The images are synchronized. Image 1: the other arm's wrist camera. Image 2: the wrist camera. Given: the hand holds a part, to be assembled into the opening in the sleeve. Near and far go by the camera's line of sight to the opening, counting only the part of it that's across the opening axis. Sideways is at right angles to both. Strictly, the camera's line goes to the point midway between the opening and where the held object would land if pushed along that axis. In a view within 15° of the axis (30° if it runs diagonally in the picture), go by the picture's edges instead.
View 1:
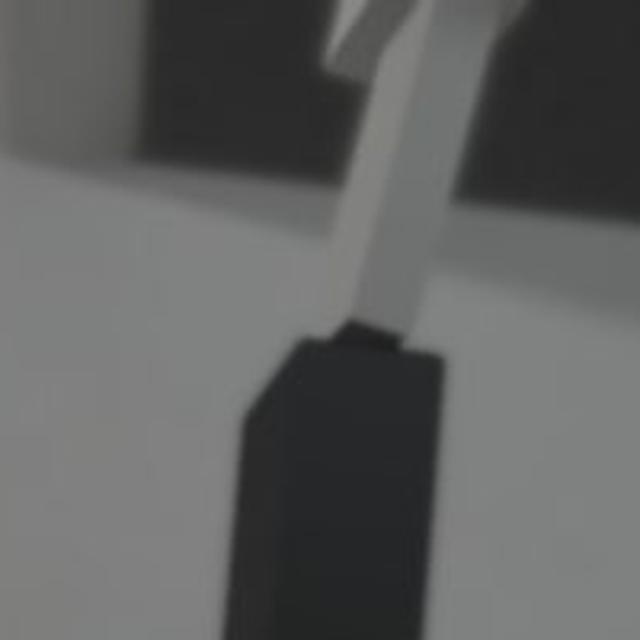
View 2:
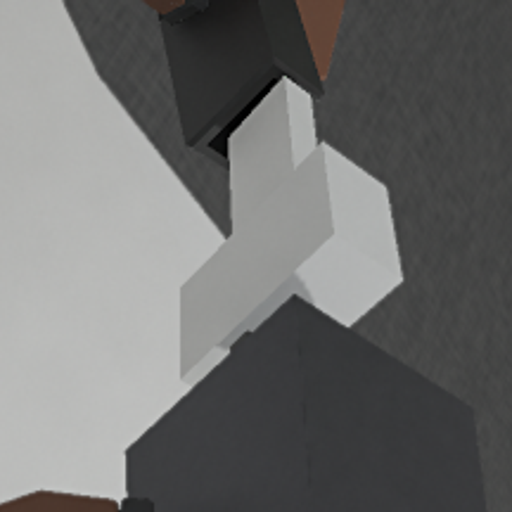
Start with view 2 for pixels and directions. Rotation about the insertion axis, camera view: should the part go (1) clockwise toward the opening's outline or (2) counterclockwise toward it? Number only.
1

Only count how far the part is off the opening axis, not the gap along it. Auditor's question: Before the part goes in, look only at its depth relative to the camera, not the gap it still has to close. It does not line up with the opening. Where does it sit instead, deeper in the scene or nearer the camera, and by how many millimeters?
Nearer the camera, 0.9 mm

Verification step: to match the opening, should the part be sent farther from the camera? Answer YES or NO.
YES

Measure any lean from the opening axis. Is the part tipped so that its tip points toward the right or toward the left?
Its tip points toward the right.

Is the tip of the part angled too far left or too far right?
Too far right

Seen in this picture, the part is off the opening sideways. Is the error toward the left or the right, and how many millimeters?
Toward the right, 1.3 mm

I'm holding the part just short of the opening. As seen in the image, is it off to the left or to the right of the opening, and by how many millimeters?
To the right, 1.3 mm

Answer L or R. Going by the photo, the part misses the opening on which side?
R

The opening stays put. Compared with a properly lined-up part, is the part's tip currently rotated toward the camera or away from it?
The tip is rotated 8° away from the camera.

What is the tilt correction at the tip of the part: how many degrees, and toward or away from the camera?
8° toward the camera

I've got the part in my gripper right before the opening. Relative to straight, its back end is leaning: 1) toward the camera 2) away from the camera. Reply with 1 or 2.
1
